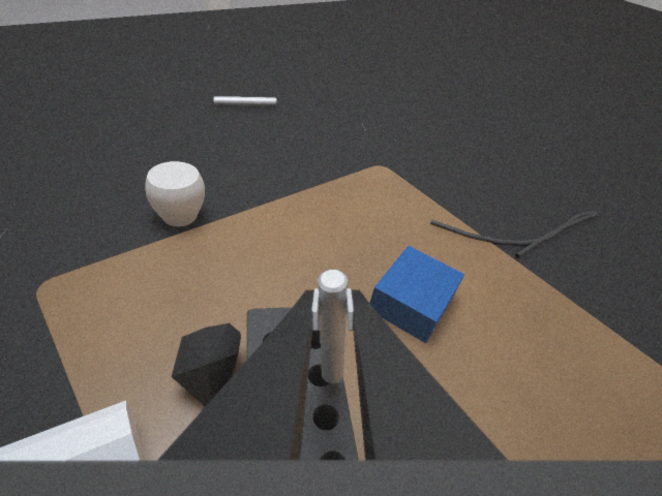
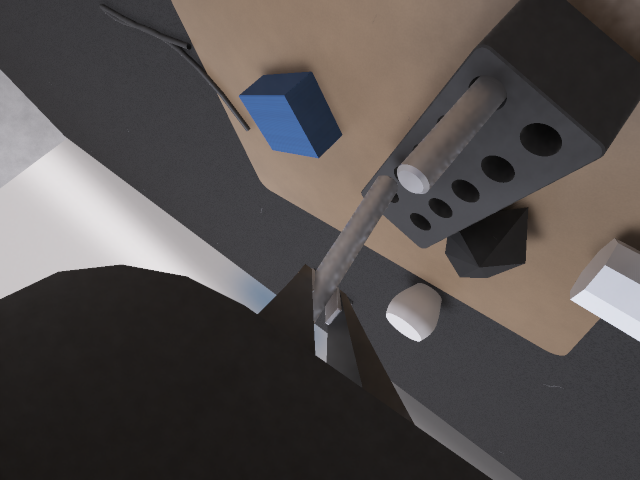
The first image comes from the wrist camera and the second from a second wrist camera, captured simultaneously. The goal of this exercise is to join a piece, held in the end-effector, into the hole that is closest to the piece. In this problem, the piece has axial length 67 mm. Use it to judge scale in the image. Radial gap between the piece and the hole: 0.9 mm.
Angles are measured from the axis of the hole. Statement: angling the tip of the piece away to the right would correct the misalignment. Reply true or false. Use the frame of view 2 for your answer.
true
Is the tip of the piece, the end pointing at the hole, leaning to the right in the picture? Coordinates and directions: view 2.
No
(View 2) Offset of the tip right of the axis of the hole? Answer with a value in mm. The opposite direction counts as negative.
-4
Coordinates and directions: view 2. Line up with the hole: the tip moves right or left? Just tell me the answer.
Right
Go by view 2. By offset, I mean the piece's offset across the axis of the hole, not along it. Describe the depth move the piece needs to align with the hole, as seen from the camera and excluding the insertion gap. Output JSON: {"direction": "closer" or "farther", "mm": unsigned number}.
{"direction": "farther", "mm": 6}
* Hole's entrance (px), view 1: [319, 375]
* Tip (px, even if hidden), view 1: [332, 374]
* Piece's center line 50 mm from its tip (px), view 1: [332, 308]
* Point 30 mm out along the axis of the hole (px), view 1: [327, 339]
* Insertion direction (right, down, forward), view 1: [-0.13, 0.72, 0.69]
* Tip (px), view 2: [388, 181]
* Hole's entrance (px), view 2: [405, 177]
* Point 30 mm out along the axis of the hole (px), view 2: [363, 224]
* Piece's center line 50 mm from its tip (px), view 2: [325, 280]
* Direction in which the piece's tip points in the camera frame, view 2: [0.53, -0.78, 0.33]
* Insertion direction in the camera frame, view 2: [0.64, -0.70, 0.31]
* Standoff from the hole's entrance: 10 mm
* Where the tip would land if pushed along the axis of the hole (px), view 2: [403, 165]
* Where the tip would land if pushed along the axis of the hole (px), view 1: [329, 385]
